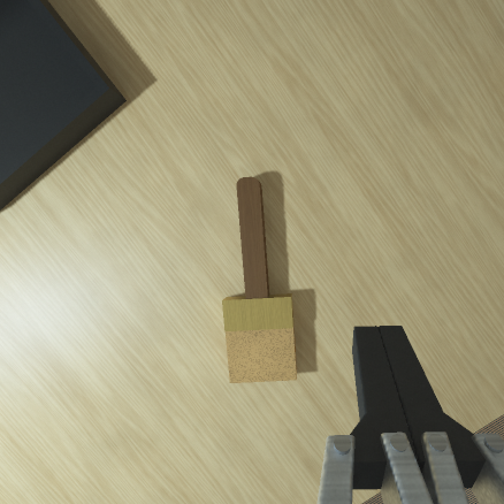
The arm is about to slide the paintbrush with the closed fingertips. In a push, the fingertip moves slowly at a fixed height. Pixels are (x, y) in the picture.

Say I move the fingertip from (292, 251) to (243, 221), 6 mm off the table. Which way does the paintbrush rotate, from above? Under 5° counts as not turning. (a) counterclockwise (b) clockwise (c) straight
a

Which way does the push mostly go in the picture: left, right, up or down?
left
